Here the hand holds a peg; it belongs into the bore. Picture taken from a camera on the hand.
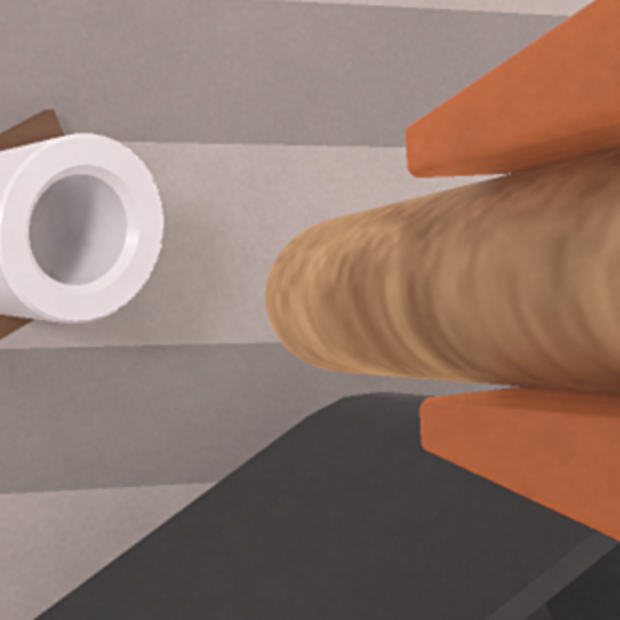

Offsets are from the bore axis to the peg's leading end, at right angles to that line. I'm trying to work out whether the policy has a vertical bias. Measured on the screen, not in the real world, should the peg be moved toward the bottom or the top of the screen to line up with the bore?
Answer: Top
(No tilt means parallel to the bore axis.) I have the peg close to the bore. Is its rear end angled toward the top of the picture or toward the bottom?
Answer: Top
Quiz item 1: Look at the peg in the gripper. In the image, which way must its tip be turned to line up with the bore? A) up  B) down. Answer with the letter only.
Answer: A
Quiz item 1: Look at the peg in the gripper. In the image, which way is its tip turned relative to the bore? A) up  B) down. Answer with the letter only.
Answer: B
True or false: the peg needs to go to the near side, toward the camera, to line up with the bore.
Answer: True
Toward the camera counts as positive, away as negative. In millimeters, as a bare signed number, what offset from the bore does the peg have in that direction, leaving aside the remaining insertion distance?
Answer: -1
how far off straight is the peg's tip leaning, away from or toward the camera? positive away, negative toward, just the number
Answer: +21°
